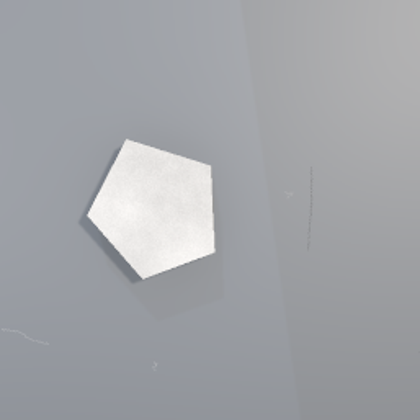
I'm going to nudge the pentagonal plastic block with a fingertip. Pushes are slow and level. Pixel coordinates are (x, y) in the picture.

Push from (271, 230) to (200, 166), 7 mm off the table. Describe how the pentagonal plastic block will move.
It slides, and turns counterclockwise by about 20° (seen from above).
